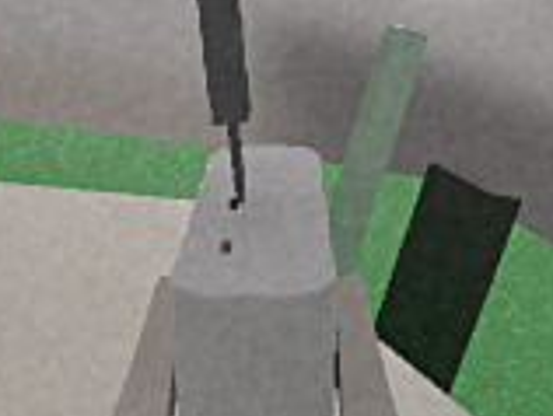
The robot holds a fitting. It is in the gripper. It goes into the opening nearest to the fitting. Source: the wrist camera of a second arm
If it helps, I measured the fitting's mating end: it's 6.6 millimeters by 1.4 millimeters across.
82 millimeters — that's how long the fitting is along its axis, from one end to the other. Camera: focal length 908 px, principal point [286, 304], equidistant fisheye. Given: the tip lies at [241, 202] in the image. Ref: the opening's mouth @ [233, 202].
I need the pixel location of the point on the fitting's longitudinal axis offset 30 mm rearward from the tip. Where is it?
[222, 27]
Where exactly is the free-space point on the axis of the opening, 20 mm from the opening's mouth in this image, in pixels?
[231, 87]
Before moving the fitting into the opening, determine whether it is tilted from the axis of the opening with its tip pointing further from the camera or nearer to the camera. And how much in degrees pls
0 deg
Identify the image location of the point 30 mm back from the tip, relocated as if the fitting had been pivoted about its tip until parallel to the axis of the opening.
[239, 26]
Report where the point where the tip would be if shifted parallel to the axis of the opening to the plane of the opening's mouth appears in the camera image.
[241, 202]
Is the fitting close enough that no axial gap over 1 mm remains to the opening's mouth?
Yes
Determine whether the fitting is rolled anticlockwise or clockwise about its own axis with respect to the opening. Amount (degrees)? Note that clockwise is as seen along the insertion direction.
Hard to tell from this view: probably between 16 deg clockwise and 26 deg anticlockwise. A closer look or another angle would help.
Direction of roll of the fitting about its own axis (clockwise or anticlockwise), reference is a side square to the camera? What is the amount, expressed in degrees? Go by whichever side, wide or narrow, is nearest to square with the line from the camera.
Hard to tell from this view: somewhere between 21 deg clockwise and 21 deg anticlockwise. A closer look or another angle would help.
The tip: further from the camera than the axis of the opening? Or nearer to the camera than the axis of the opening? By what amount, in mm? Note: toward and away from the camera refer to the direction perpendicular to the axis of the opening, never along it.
Nearer, 0.1 mm
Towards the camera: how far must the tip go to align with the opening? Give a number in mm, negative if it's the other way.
-0.1
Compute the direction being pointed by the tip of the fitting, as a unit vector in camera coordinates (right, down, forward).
[0.09, 0.91, 0.40]
